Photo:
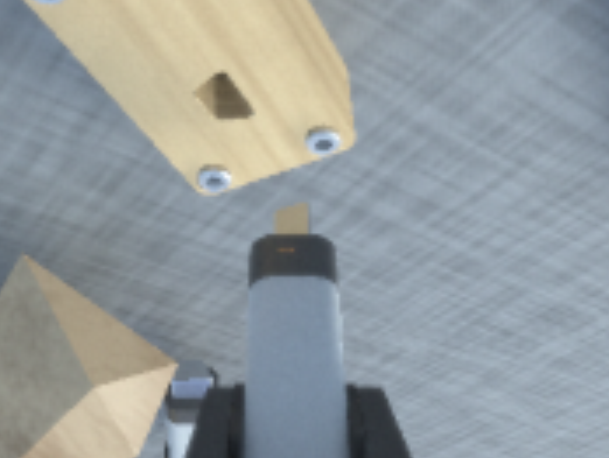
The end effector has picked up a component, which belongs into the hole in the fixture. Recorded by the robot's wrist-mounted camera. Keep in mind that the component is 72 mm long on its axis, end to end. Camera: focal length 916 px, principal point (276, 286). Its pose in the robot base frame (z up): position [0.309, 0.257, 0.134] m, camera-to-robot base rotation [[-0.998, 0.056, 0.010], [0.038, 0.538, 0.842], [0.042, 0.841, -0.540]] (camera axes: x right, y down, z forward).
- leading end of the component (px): (291, 226)
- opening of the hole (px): (222, 100)
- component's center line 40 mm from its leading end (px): (294, 408)
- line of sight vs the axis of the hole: 46 degrees
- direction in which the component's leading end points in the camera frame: [0.00, -0.70, 0.71]
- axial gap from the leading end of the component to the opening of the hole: 21 mm
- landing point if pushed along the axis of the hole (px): (286, 136)
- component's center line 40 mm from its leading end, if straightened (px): (305, 438)
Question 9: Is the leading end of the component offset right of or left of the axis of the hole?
right
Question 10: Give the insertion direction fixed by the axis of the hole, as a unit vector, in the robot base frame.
[0.00, 0.00, -1.00]
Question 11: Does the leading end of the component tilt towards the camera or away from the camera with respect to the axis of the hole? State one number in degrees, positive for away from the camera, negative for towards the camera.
13
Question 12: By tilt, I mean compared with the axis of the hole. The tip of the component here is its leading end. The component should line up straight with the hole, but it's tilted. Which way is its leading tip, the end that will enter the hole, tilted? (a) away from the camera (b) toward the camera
a
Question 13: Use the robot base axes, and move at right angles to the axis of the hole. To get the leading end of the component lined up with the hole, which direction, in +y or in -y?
-y
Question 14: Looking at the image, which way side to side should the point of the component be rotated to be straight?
Left
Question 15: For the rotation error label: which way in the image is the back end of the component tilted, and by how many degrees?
Left, 2°
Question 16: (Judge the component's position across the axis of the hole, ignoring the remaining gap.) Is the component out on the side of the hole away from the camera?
Yes
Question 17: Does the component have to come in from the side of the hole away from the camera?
Yes
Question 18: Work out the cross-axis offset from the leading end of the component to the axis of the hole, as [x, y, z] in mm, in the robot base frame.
[11.0, -10.5, 0.0]
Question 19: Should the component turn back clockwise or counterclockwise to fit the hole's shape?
counterclockwise
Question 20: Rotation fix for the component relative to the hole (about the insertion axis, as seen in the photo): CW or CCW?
CCW
